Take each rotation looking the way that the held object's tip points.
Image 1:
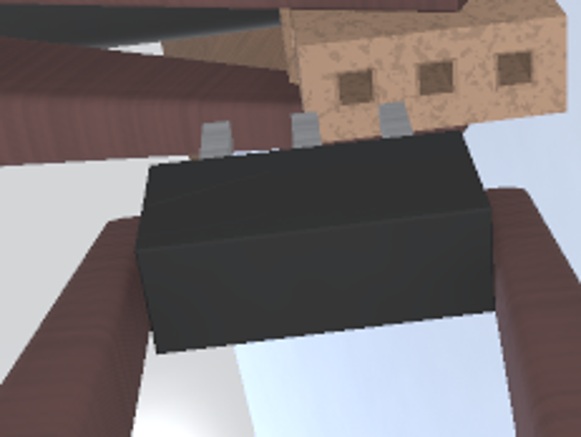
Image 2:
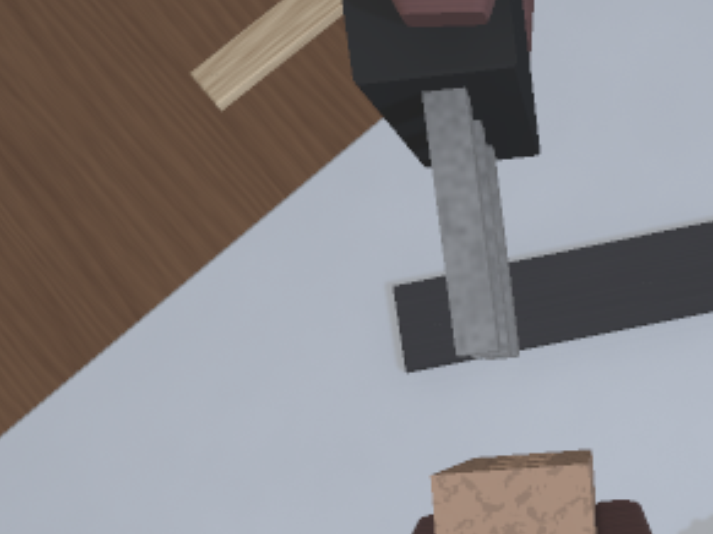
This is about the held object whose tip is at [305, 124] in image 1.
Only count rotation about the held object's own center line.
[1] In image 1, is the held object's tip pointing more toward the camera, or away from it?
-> away
